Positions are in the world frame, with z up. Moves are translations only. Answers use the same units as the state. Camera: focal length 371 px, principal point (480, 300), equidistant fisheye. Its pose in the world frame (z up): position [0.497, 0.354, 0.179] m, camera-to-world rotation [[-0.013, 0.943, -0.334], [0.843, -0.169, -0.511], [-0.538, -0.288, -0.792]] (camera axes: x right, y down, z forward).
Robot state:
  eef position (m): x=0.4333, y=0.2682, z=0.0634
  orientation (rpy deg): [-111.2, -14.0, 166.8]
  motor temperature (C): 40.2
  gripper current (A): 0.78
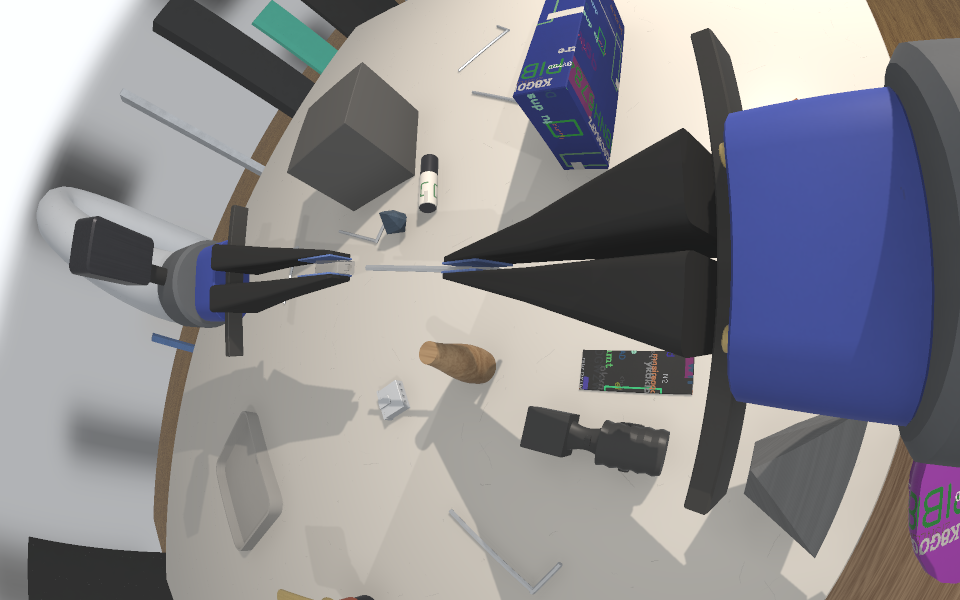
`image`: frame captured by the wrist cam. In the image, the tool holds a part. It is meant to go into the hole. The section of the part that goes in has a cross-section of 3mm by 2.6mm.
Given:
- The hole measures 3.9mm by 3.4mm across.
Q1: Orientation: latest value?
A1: [-111.2, -14.0, 166.8]

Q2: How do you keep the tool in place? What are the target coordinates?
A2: x=0.4333, y=0.2682, z=0.0634

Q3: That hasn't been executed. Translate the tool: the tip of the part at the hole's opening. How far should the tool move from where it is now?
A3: x=-0.0020, y=-0.0111, z=0.0024
